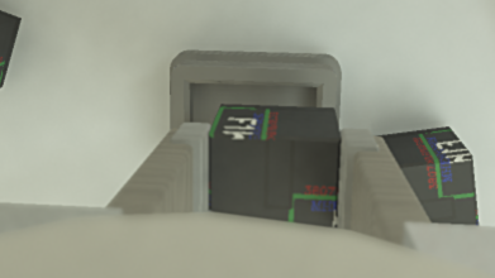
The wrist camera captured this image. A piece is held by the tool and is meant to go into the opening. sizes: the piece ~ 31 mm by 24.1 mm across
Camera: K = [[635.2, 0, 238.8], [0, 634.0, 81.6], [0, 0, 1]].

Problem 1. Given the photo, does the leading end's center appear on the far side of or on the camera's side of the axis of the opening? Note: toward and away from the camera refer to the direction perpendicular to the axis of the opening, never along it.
camera's side

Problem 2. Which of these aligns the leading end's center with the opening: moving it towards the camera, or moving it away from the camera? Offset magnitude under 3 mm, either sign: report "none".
none
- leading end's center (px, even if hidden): [276, 146]
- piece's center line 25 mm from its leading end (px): [273, 180]
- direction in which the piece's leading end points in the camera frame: [0.08, -0.22, 0.97]
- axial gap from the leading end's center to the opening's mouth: 11 mm
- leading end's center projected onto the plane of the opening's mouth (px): [277, 135]
